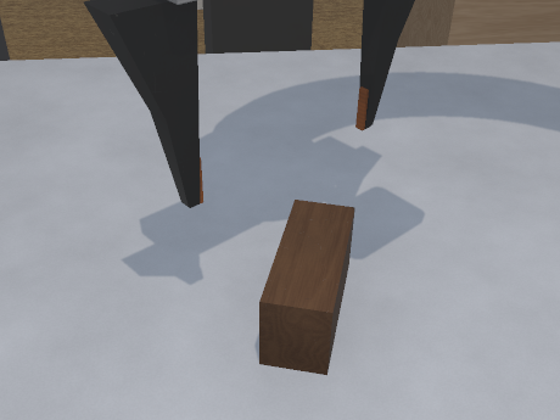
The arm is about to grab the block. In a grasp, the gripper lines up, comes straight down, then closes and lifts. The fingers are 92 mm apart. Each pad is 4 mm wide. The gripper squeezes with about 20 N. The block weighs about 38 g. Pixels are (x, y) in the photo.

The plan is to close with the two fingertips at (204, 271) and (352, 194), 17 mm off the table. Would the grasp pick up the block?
No.
